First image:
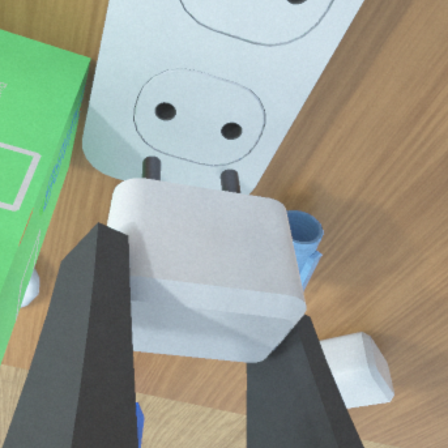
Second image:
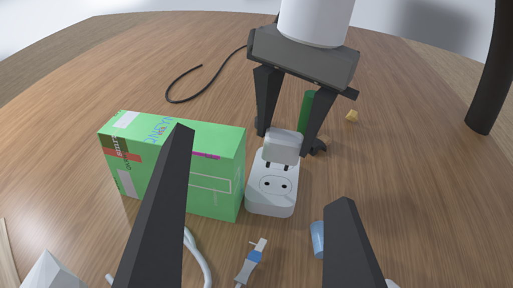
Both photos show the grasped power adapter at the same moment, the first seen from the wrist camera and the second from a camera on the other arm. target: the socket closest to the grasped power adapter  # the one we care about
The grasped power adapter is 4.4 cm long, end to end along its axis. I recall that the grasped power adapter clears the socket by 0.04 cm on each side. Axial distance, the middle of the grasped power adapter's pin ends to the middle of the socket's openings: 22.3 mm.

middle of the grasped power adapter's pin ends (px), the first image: (191, 167)
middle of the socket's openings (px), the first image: (198, 121)
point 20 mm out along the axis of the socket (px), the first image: (195, 169)
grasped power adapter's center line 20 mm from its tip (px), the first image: (193, 232)
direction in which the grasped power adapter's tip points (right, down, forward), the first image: [0.00, -0.76, 0.65]
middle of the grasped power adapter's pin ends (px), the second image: (276, 168)
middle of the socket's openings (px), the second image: (275, 185)
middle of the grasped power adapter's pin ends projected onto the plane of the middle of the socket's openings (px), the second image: (274, 183)
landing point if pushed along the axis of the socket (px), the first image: (195, 113)

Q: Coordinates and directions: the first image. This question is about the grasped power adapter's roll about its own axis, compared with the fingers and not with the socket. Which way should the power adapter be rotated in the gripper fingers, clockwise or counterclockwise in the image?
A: Clockwise

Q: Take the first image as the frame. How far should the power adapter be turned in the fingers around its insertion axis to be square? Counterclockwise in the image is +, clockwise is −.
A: -24°

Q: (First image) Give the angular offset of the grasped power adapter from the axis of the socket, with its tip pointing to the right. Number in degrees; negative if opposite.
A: -5

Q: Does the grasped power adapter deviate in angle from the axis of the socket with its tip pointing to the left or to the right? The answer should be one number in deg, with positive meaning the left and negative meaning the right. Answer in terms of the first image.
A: 5

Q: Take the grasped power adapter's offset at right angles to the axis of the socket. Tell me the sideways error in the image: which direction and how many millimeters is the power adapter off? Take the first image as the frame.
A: Left, 1.0 mm

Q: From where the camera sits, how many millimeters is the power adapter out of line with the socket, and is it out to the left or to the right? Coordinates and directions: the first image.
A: 1.0 mm, to the left

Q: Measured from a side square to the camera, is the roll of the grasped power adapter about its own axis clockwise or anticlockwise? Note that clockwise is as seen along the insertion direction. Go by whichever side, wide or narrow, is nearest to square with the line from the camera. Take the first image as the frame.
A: clockwise

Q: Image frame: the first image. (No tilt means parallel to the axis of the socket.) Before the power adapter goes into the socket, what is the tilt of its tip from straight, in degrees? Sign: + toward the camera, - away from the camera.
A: +2°

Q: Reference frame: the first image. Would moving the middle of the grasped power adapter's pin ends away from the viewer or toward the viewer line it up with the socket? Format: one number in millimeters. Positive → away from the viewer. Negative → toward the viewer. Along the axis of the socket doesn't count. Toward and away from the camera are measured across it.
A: 2.4

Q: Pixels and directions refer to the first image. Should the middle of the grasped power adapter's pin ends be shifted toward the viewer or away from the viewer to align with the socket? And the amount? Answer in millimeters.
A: 2.4 mm away

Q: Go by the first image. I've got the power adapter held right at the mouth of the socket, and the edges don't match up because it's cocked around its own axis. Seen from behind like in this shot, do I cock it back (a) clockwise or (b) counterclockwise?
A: a

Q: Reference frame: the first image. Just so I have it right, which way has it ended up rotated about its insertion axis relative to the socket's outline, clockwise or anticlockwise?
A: Anticlockwise

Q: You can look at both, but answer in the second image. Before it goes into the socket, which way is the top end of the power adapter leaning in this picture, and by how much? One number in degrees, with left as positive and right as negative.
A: -5°

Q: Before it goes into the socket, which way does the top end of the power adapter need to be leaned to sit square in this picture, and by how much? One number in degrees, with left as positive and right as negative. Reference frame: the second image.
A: 5°
